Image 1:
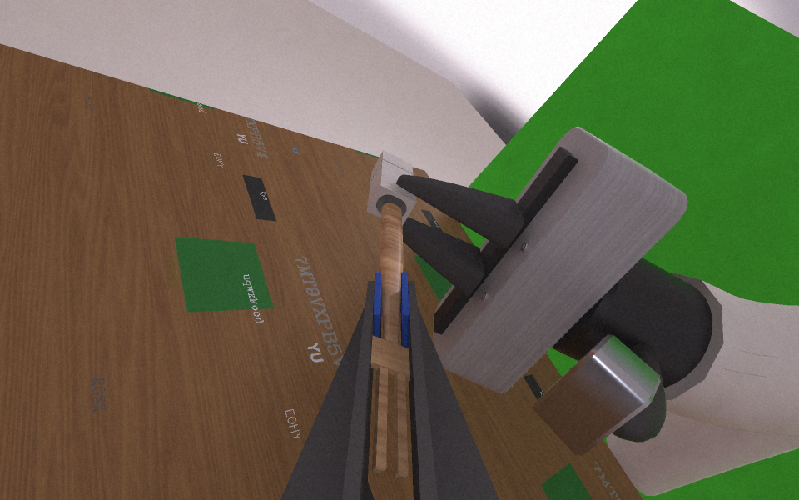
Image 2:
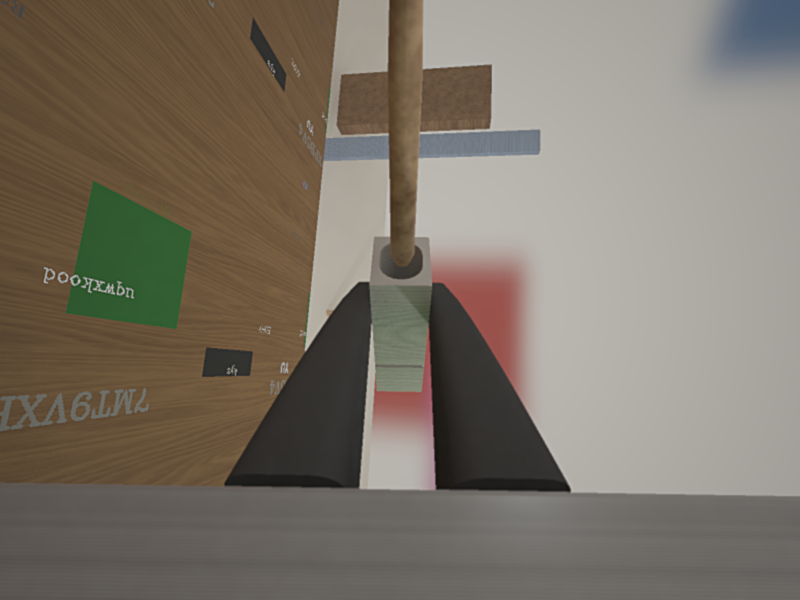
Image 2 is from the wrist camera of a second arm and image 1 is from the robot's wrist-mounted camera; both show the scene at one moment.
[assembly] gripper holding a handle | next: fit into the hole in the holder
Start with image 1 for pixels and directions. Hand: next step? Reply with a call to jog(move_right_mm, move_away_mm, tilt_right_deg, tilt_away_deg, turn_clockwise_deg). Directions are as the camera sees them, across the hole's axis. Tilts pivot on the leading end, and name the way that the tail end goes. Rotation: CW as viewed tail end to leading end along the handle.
jog(-0.2, 0.2, 0, 0, 0)
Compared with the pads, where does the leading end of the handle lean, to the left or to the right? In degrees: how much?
0 deg
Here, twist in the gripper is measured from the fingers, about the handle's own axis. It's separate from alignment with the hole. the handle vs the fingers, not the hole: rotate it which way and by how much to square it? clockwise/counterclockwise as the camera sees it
counterclockwise, 27°
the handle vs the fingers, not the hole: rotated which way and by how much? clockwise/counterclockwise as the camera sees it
clockwise, 27°
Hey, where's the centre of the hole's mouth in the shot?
(391, 207)
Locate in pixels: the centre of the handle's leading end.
(391, 206)
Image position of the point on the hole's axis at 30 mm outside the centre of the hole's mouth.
(391, 237)
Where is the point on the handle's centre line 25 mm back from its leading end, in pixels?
(391, 232)
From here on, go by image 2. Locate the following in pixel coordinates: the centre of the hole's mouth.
(401, 259)
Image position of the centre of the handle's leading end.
(402, 259)
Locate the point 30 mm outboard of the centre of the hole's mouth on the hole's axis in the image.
(402, 151)
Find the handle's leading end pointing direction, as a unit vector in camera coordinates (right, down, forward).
[-0.01, 0.68, 0.73]
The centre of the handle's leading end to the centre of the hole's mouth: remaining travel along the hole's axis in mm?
0 mm
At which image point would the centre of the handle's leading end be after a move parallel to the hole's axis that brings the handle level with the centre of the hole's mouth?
(402, 259)
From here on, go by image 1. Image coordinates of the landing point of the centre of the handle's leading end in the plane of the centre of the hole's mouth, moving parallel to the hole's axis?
(391, 206)
